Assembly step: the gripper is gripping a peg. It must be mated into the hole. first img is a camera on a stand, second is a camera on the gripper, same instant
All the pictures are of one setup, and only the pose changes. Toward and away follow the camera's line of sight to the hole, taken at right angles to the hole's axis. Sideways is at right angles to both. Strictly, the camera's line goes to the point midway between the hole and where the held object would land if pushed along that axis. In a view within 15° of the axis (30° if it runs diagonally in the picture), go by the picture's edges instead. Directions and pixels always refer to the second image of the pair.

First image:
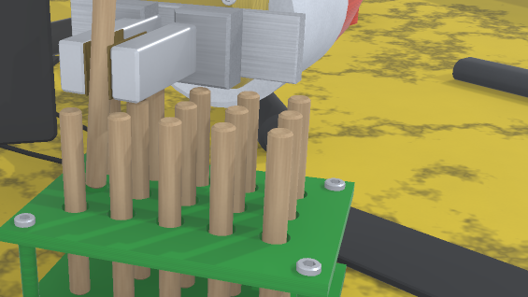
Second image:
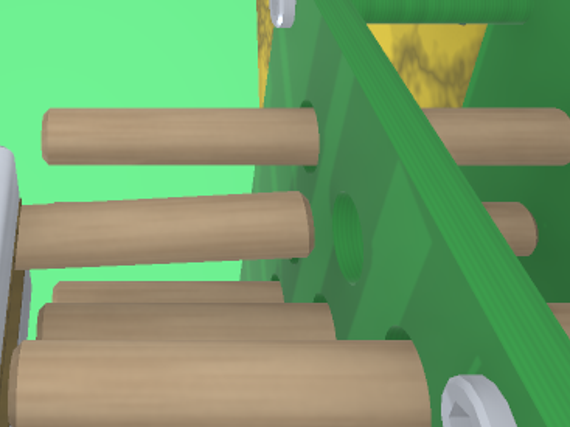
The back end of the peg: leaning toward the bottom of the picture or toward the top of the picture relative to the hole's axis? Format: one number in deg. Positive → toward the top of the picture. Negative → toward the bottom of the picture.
-2.6

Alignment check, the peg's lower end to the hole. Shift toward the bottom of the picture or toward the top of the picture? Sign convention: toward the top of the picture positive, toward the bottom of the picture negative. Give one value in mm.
-1.3

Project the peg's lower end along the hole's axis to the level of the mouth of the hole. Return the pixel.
(334,223)

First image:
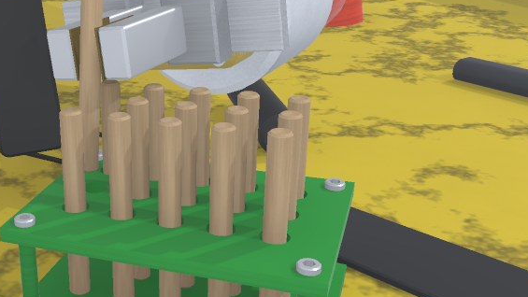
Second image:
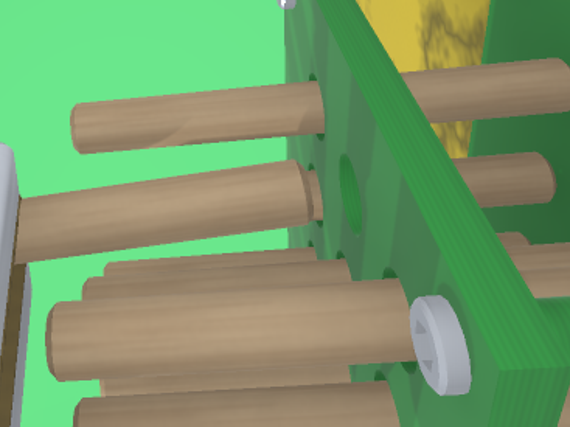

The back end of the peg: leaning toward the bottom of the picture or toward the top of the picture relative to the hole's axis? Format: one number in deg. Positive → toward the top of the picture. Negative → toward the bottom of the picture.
-3.2

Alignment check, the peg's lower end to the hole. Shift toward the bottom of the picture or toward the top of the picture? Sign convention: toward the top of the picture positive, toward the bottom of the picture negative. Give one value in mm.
-0.7

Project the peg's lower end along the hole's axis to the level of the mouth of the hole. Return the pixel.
(357,186)

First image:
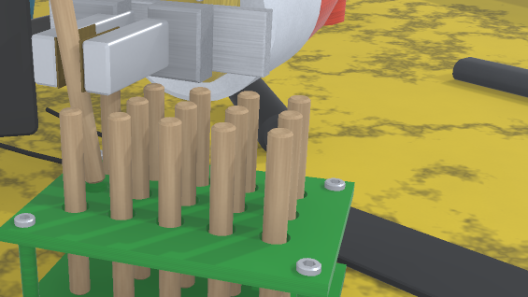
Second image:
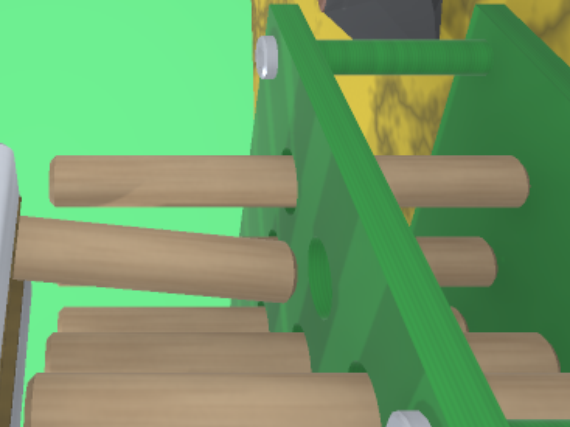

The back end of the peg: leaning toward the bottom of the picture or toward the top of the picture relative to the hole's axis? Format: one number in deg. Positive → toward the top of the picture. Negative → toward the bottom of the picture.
4.7

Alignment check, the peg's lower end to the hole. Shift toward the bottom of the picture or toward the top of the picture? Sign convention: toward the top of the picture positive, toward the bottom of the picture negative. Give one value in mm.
-0.5

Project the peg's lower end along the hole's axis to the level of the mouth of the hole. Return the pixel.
(314,272)

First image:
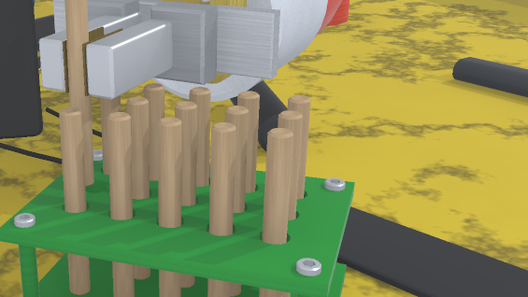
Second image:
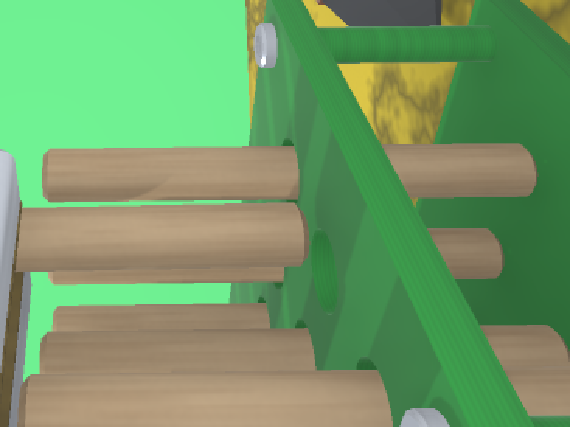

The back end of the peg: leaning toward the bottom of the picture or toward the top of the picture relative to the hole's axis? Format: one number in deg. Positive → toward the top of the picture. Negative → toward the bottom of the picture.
-0.4

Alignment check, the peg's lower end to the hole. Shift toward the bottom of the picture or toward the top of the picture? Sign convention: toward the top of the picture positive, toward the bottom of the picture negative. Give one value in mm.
-3.7

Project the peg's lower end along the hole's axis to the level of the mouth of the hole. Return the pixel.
(320,233)
